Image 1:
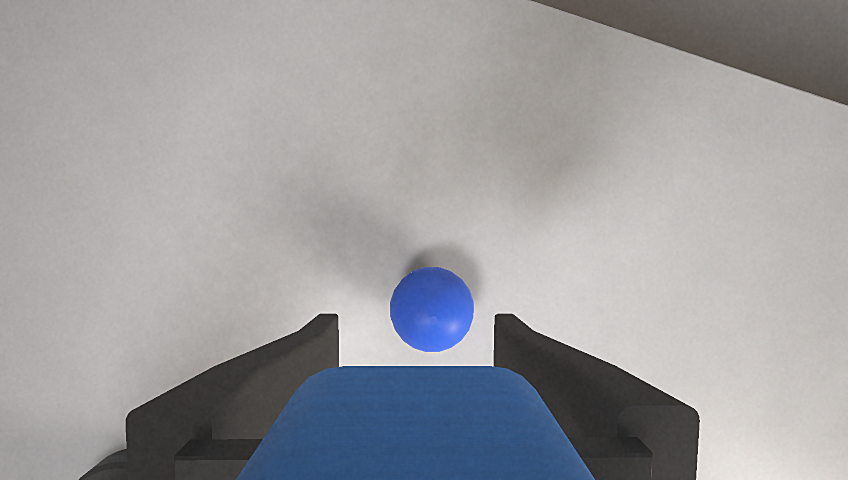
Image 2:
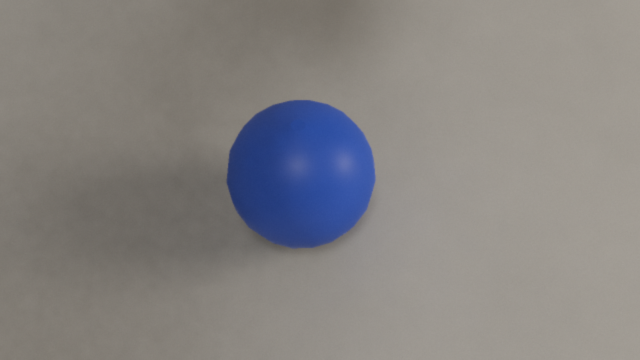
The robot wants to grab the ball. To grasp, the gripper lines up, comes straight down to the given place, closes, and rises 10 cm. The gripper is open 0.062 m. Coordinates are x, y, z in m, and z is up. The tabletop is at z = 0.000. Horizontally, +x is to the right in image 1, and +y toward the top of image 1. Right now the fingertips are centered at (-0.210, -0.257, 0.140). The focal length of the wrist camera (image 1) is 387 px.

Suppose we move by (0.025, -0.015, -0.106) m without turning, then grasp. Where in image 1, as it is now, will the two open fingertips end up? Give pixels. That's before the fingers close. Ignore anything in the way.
(408, 310) and (500, 310)

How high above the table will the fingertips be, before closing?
0.034 m

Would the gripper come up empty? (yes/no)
yes
